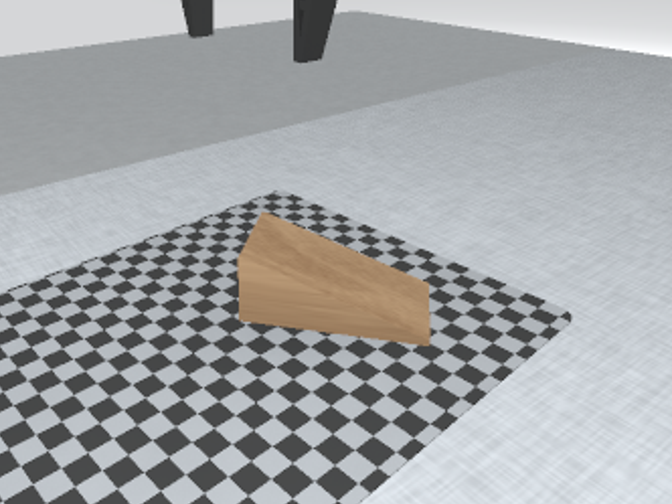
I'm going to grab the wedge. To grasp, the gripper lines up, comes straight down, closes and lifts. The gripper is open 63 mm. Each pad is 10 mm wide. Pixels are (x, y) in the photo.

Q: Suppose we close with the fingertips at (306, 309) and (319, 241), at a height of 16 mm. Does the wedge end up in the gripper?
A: Yes
